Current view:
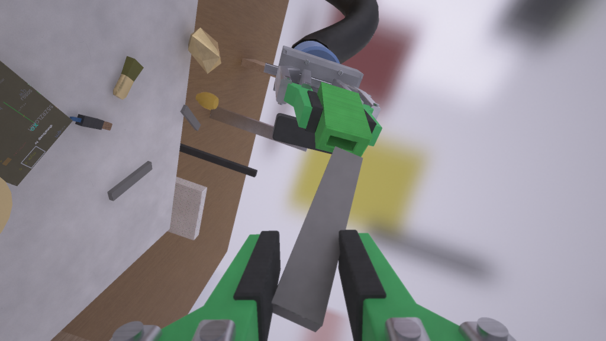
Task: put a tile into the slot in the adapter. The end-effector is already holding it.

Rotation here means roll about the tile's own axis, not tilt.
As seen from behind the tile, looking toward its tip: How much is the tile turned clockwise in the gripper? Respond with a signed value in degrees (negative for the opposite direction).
17
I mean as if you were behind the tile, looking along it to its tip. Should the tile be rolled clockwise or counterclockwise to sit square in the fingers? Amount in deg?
Counterclockwise, 17°
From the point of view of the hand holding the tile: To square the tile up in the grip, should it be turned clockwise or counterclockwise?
Counterclockwise
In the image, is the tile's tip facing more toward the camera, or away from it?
Away
